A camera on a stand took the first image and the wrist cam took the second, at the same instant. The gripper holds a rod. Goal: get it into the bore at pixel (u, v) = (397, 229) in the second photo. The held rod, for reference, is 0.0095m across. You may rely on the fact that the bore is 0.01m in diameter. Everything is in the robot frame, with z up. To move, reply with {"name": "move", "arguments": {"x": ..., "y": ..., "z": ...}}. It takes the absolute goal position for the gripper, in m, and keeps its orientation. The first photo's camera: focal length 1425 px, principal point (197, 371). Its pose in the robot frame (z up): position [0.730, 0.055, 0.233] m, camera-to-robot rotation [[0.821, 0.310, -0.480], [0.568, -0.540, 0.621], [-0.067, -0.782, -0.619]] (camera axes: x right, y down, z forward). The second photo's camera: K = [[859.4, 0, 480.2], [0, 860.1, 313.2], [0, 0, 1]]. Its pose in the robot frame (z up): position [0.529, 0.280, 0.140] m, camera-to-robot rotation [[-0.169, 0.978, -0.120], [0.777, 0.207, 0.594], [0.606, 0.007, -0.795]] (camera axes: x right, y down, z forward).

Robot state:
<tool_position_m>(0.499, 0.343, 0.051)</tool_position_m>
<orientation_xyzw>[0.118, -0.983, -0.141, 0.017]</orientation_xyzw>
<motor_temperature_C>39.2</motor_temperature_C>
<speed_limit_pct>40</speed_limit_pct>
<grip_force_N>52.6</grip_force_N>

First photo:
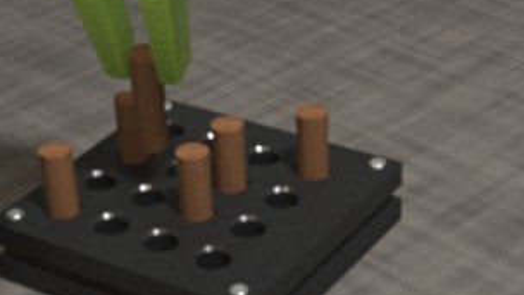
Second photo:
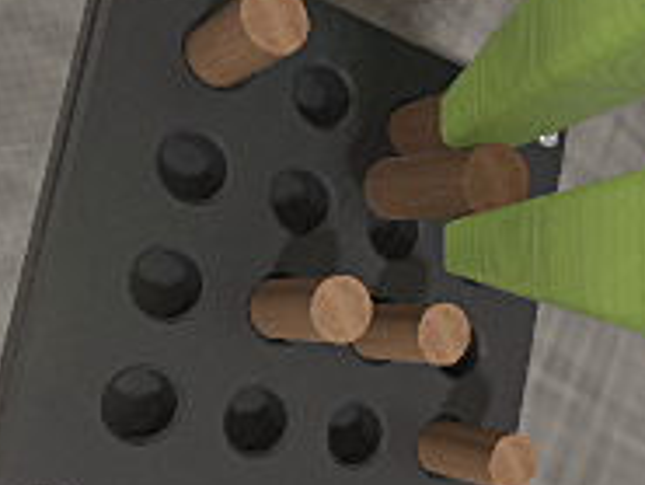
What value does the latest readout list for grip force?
52.6 N
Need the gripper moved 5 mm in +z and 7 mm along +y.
{"name": "move", "arguments": {"x": 0.499, "y": 0.350, "z": 0.056}}
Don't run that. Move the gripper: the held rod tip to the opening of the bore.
{"name": "move", "arguments": {"x": 0.502, "y": 0.352, "z": 0.039}}
